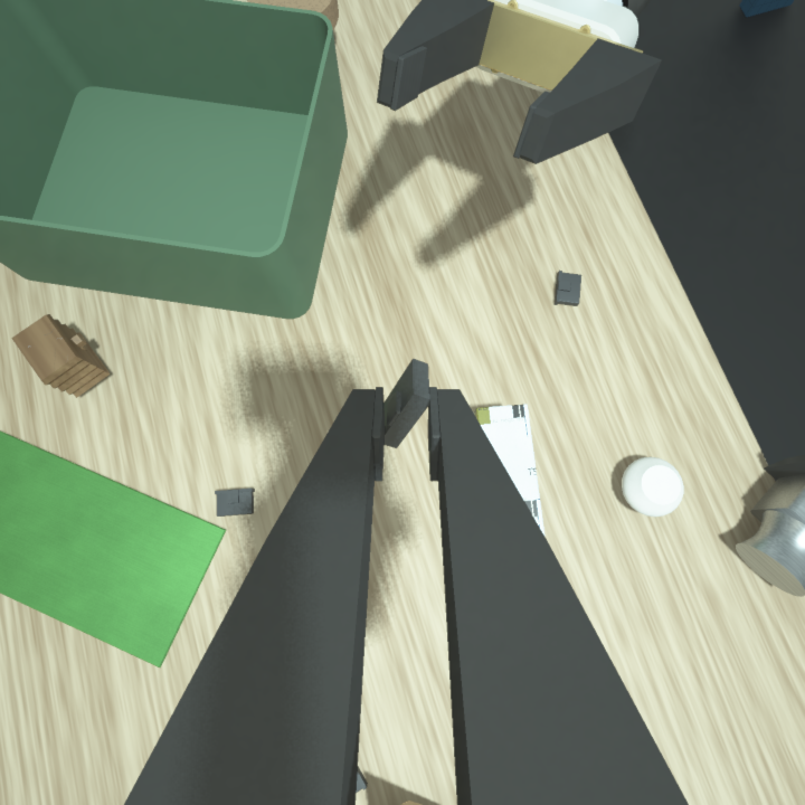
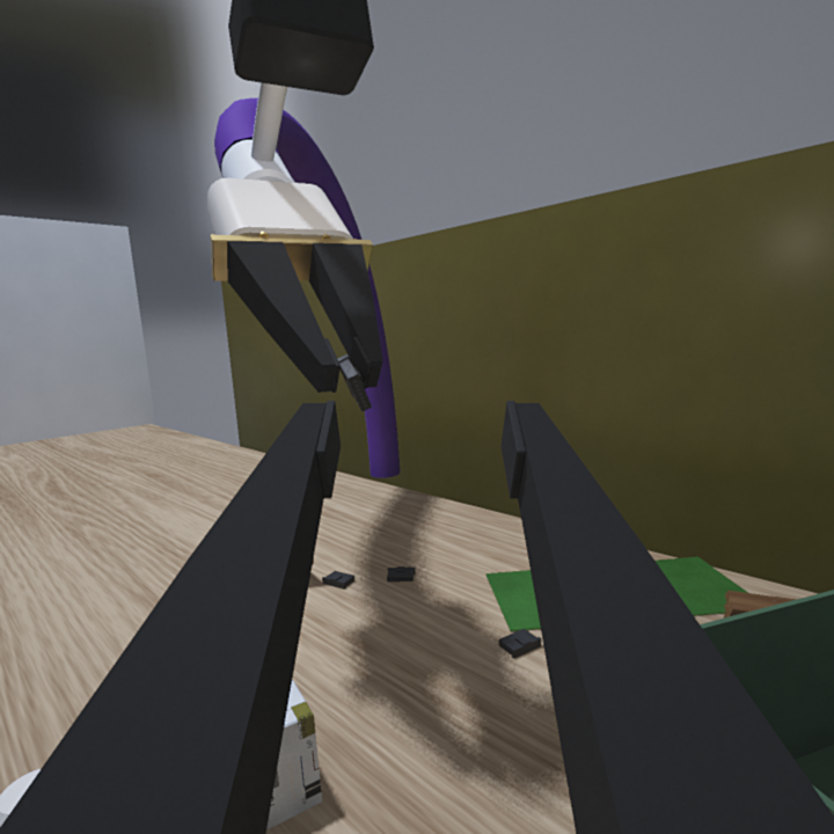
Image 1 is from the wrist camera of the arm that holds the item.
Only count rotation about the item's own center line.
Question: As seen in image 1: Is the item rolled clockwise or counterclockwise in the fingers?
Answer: clockwise

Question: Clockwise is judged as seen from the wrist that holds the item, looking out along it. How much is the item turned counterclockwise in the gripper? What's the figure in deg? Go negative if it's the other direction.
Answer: -25.7

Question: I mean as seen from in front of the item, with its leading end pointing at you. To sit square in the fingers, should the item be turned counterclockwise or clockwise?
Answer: clockwise
